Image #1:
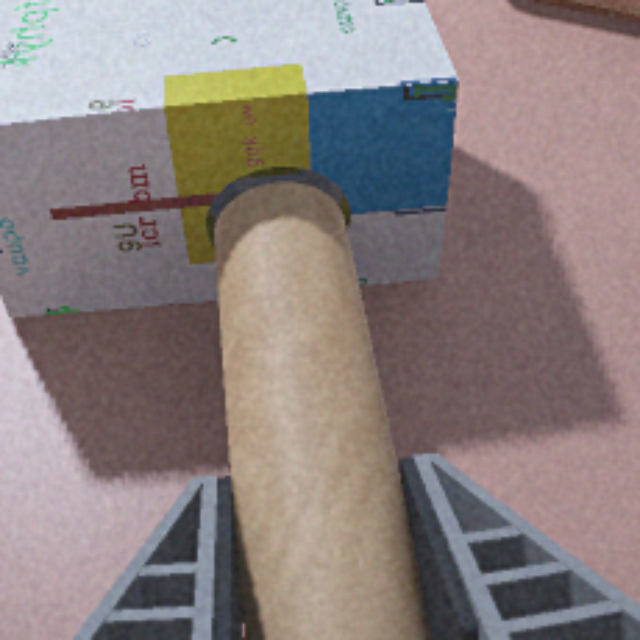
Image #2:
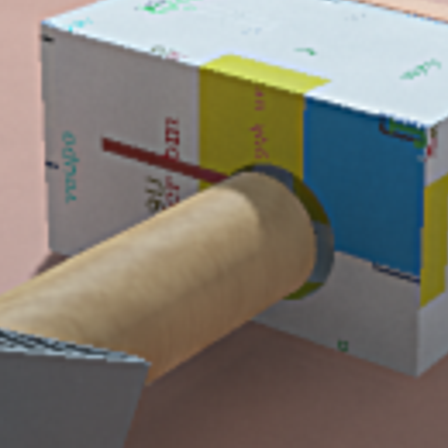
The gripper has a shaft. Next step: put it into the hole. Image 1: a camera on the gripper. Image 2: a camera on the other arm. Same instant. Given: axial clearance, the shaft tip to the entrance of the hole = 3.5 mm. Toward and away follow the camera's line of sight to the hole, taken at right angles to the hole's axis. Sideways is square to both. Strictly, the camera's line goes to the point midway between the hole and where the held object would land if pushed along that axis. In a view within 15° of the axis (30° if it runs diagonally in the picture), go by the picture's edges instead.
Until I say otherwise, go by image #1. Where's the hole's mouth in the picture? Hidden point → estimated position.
[278, 222]
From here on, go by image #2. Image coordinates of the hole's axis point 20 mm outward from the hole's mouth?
[201, 274]
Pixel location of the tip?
[262, 234]
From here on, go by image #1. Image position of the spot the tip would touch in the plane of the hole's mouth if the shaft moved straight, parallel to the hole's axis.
[278, 218]
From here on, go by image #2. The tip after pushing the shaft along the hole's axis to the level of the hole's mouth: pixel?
[274, 227]
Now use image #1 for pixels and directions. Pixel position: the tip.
[279, 232]
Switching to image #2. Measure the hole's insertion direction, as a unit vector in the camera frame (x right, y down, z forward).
[0.48, -0.28, 0.83]
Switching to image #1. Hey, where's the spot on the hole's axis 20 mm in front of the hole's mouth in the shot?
[289, 307]
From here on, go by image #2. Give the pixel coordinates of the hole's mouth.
[274, 232]
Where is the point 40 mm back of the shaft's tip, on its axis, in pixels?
[106, 323]
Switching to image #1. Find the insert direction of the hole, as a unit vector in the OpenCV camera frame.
[-0.07, -0.67, 0.74]
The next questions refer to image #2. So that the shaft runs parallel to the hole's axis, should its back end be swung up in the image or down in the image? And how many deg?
0°
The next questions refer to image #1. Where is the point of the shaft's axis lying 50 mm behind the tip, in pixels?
[315, 482]
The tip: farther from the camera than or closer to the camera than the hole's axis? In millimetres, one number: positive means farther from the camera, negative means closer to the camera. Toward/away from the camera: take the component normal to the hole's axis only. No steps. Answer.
-1.0
